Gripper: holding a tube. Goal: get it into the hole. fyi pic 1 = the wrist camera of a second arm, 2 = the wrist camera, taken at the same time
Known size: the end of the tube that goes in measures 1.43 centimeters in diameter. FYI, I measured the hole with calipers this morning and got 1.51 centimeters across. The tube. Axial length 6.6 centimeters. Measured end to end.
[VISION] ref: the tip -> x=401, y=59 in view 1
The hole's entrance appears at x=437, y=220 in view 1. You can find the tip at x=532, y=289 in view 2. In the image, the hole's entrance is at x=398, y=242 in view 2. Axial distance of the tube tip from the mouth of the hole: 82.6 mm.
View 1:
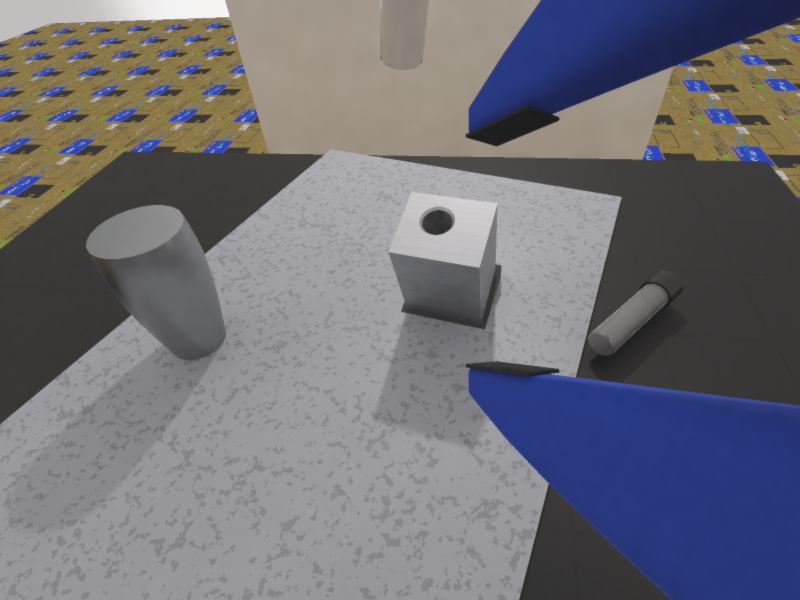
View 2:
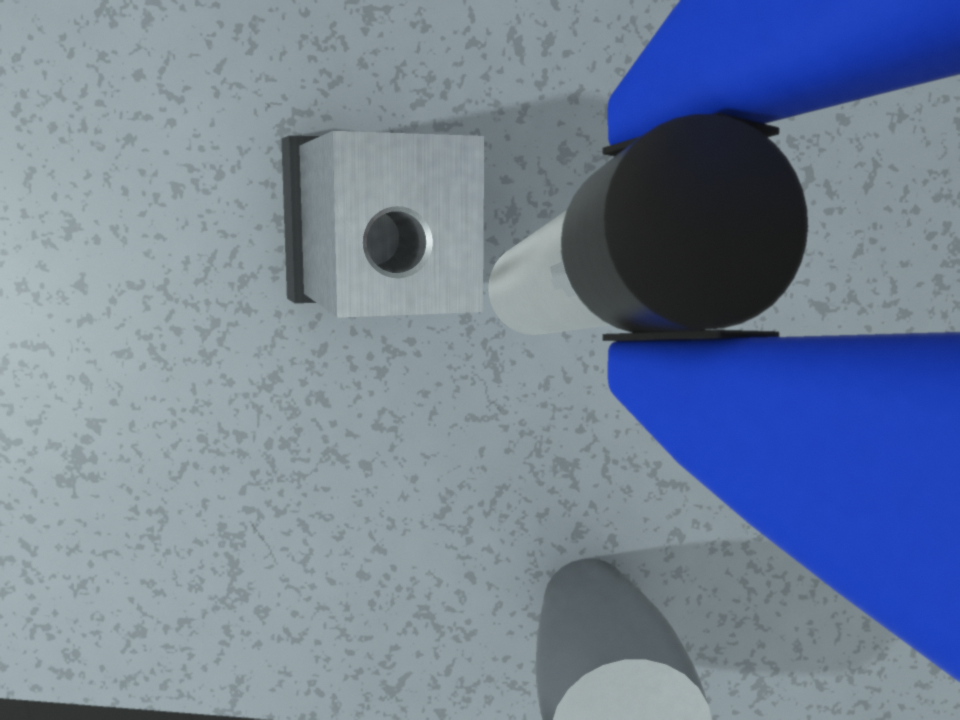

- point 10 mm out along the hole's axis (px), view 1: x=434, y=207
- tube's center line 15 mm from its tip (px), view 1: x=404, y=8
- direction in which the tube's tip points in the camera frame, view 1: [-0.06, 0.57, 0.82]
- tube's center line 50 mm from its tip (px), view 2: x=641, y=247
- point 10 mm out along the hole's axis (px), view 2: x=408, y=244
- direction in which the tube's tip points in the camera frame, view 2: [-0.15, 0.00, 0.99]
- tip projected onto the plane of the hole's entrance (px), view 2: x=401, y=257
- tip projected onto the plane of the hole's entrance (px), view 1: x=429, y=221

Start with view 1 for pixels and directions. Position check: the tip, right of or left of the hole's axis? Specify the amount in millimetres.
left, 3.6 mm

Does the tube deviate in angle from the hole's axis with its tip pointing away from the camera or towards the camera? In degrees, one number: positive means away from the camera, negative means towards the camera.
-6

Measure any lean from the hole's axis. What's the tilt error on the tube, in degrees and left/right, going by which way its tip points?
14° left

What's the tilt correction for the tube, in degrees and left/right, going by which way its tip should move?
14° right

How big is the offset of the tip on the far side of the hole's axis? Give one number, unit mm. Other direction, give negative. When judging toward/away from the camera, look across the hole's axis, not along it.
0.6

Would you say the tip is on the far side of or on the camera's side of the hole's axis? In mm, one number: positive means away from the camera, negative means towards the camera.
0.6
